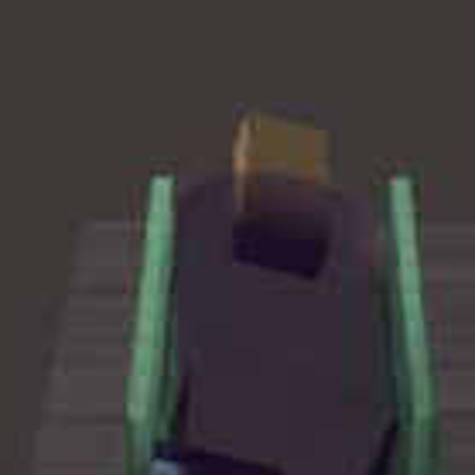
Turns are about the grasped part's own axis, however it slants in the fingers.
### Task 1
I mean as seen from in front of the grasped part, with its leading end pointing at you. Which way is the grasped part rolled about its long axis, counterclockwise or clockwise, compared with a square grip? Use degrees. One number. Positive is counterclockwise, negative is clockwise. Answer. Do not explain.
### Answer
+16.5
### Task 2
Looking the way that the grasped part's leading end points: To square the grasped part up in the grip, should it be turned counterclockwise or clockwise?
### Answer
Counterclockwise
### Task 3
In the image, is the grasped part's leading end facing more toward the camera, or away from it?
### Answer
Away
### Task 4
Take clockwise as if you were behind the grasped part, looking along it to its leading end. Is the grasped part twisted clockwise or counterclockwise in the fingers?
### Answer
Clockwise
